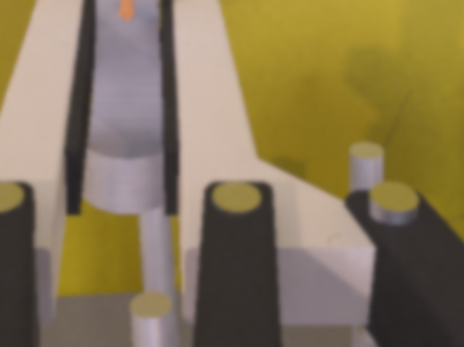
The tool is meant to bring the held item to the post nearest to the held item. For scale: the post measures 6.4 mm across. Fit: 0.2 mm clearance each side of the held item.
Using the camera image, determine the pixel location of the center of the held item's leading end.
(129, 180)
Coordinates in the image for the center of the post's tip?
(151, 304)
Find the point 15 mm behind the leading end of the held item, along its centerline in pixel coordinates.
(128, 95)
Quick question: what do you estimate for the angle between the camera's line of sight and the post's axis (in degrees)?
52
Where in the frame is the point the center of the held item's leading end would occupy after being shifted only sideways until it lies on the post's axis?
(143, 192)
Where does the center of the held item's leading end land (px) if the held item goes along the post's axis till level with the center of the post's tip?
(137, 291)
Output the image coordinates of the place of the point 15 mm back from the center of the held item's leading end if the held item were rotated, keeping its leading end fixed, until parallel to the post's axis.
(122, 91)
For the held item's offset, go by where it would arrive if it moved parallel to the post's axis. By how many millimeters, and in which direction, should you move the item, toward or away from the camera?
3.4 mm toward the camera
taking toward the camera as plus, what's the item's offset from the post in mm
-3.4 mm
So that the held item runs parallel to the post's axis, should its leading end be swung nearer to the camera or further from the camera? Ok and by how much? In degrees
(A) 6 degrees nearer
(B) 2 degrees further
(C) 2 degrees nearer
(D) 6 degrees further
A
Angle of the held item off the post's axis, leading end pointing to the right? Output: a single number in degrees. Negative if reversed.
-3
